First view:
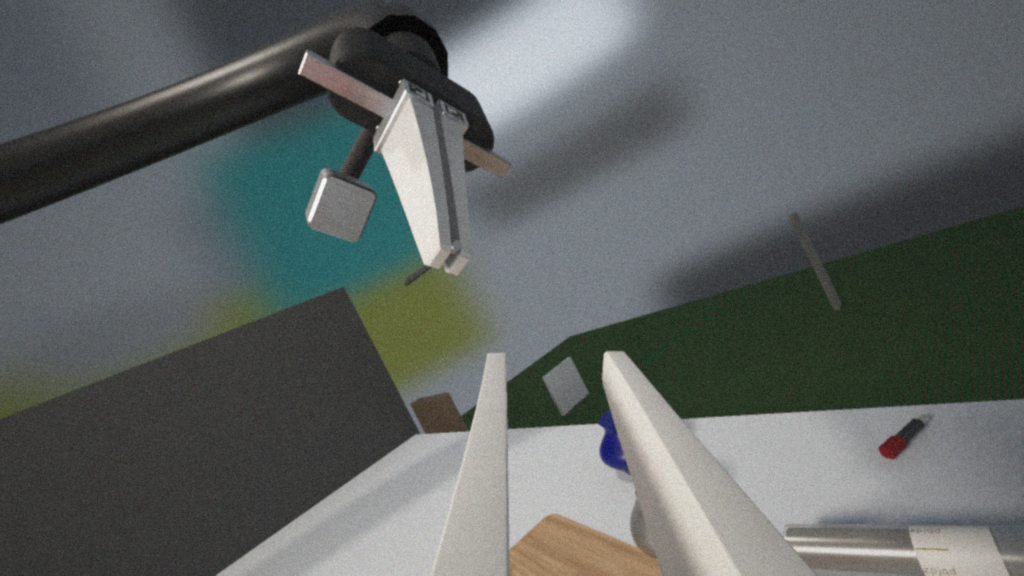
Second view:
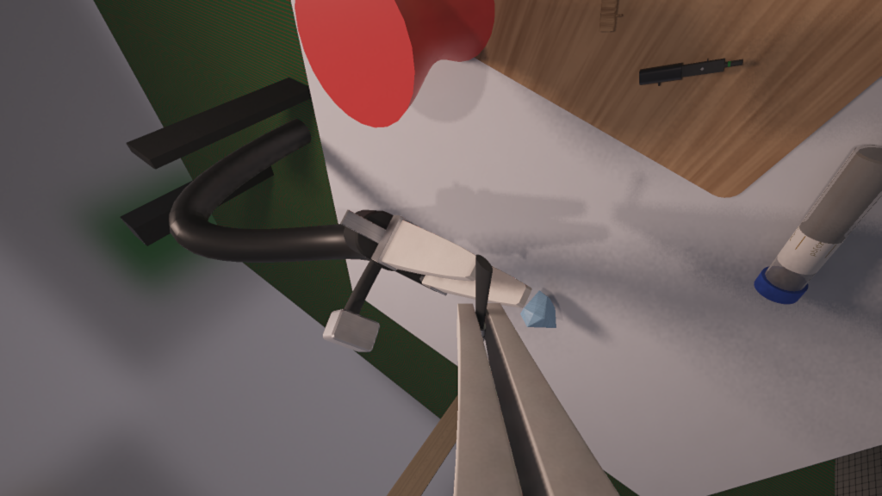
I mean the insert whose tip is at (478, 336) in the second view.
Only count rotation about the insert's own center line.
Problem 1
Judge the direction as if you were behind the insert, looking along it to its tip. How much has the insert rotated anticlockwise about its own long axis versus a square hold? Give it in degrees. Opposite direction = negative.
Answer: +27
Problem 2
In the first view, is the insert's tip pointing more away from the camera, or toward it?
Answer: toward
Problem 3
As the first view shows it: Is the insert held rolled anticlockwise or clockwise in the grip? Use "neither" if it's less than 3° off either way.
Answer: clockwise
